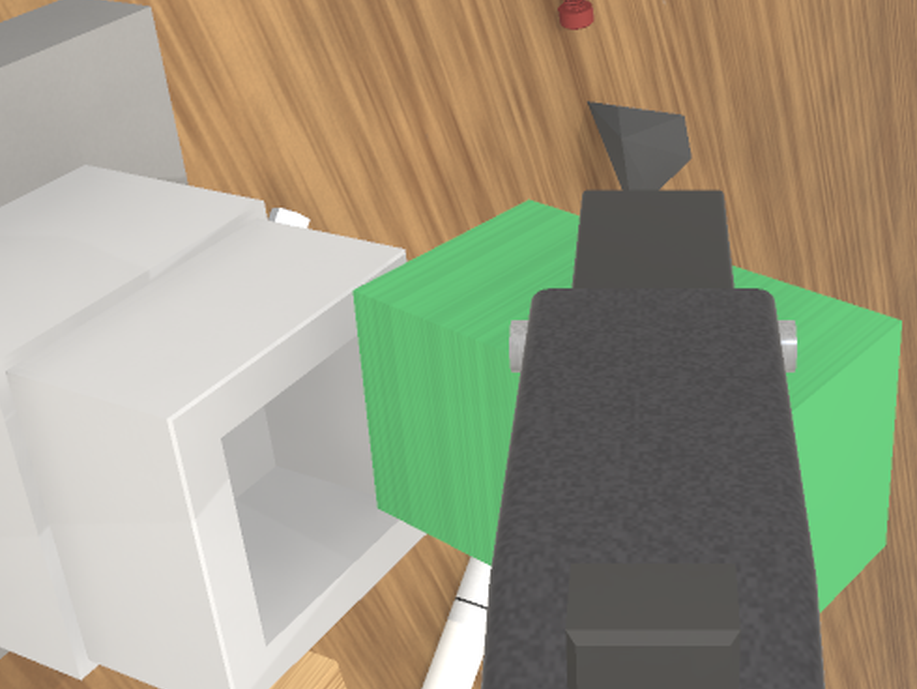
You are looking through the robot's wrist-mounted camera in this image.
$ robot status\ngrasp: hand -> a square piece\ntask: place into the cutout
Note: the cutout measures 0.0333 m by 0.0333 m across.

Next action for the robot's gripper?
Tilt the square piece's rear end 7.3° up in the image and 6.3° farther from the camera, pivoting on its tip. Shift the square piece 20.9 mm down in the image and 1.9 mm closer to the camera. Then push it straight in.

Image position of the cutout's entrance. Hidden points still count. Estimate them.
(326, 476)

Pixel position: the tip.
(454, 350)

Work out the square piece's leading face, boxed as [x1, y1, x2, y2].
[352, 199, 539, 508]

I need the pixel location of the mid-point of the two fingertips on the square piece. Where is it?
(653, 384)

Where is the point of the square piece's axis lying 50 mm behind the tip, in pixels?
(762, 477)

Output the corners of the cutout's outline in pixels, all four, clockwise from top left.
(220, 438), (383, 314), (413, 507), (266, 646)

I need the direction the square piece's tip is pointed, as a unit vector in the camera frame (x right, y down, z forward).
[-0.80, -0.26, 0.54]

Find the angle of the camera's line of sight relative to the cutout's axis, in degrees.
54.6°

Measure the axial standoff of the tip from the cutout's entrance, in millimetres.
13.0 mm

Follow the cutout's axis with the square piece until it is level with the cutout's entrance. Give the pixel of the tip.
(377, 331)

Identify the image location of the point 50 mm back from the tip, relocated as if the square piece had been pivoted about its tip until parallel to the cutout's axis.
(794, 432)

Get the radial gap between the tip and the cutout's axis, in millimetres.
21.0 mm
